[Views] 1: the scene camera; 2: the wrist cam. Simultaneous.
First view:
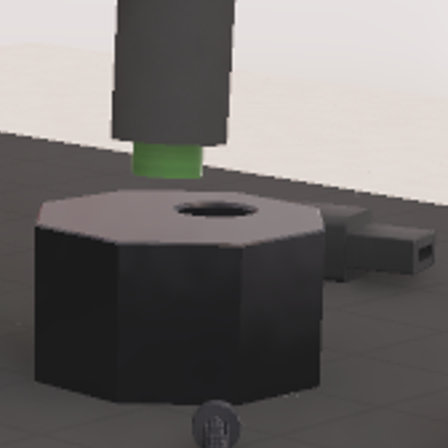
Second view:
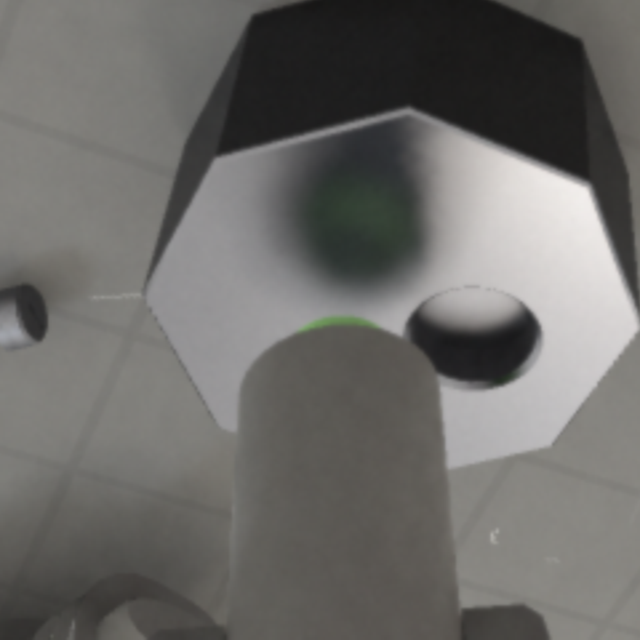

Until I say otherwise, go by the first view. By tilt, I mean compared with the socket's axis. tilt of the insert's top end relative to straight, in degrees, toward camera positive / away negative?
-5.7°
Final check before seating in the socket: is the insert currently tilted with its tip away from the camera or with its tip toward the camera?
It is tilted with its tip 5.7° toward the camera.
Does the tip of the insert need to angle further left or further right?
Further right
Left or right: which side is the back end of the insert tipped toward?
Right
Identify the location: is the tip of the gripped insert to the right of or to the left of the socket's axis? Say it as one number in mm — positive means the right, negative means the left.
-8
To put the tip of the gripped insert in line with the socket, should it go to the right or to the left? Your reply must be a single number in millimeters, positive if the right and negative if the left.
+8
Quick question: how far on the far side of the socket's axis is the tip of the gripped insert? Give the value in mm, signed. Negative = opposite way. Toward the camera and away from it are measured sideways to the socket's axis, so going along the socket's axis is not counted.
-11
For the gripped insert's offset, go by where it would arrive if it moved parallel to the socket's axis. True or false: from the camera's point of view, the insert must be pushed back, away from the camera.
True
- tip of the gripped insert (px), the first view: [166, 175]
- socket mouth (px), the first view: [215, 209]
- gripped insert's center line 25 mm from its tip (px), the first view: [175, 21]
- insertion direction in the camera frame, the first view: [-0.02, 0.93, 0.37]
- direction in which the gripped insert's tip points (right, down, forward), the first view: [-0.05, 0.96, 0.28]
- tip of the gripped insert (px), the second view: [339, 357]
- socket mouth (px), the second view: [473, 340]
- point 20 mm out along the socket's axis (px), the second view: [468, 486]
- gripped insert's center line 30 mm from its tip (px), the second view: [344, 607]
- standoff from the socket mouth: 7 mm
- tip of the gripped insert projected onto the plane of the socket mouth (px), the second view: [346, 307]
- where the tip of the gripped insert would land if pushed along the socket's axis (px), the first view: [166, 220]
